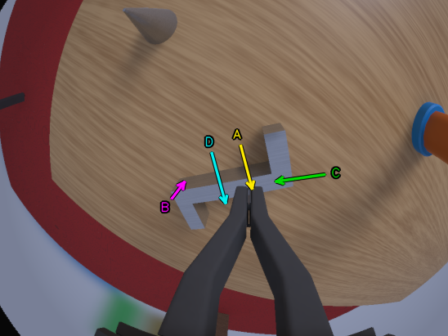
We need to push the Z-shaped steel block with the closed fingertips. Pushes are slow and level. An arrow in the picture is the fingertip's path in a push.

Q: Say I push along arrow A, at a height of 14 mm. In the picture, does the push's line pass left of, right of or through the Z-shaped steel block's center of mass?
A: Right of it

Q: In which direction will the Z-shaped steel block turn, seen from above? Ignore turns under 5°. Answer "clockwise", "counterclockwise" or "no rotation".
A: clockwise
